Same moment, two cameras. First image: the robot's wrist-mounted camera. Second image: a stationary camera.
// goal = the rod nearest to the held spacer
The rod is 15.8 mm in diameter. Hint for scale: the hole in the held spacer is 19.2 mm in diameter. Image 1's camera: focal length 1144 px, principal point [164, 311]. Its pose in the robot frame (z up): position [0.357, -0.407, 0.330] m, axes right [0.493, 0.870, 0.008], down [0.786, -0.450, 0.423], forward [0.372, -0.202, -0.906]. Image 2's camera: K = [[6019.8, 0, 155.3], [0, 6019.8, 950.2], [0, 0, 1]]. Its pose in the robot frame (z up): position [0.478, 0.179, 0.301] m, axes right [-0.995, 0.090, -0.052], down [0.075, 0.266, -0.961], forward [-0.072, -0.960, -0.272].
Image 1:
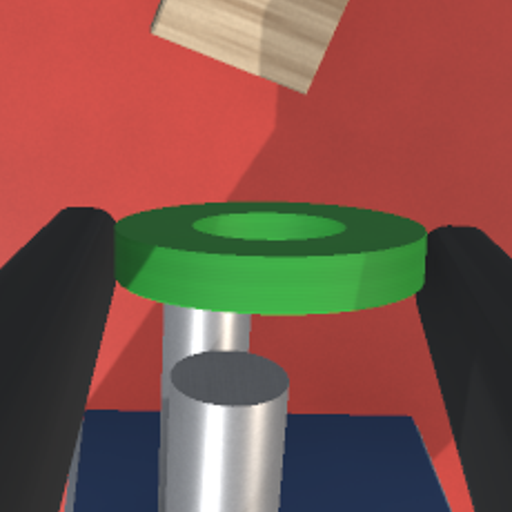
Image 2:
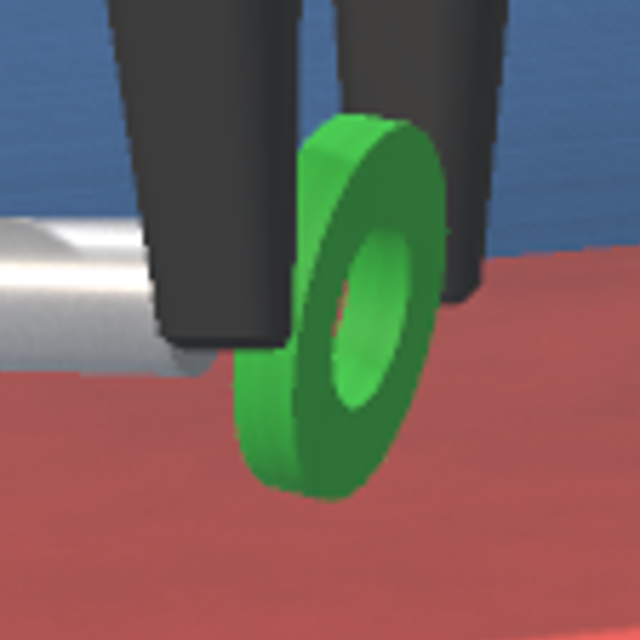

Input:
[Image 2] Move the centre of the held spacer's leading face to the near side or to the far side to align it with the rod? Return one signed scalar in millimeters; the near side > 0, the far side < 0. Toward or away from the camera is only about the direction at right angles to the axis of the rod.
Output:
-4.1
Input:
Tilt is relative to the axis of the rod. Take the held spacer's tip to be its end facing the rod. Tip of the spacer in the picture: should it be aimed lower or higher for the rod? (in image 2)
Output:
lower
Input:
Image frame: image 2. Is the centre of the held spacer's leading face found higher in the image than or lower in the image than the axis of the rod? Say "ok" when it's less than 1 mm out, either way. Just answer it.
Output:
ok
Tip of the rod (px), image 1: [229, 377]
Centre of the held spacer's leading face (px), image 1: [267, 277]
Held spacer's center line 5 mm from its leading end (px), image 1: [268, 238]
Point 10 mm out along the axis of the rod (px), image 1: [233, 308]
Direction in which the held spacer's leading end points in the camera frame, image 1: [0.00, 0.97, 0.25]
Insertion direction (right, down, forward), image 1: [-0.03, 0.91, 0.42]
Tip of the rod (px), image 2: [196, 299]
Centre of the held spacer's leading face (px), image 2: [311, 301]
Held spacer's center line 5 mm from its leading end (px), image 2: [357, 311]
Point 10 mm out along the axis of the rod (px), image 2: [284, 302]
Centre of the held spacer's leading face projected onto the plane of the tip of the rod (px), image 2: [178, 297]
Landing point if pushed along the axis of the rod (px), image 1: [260, 381]
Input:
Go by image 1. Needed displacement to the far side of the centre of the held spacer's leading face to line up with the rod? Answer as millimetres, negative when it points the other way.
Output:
0.6
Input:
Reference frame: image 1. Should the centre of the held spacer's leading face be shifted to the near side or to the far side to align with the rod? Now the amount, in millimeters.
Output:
0.6 mm to the far side
